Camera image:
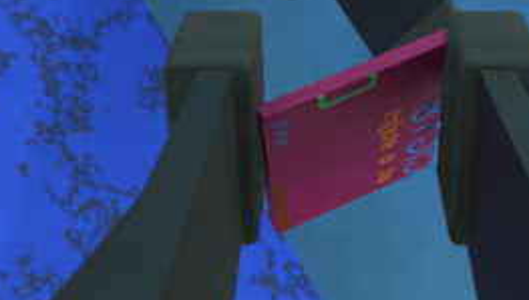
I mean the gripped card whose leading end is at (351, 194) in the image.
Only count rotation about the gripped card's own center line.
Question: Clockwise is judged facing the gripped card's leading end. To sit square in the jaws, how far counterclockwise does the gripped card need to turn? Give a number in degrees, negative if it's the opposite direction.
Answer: +26
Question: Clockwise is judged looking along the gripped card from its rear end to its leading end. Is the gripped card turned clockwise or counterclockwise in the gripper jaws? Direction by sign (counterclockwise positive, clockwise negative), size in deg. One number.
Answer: +26
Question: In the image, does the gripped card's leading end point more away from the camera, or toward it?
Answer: away
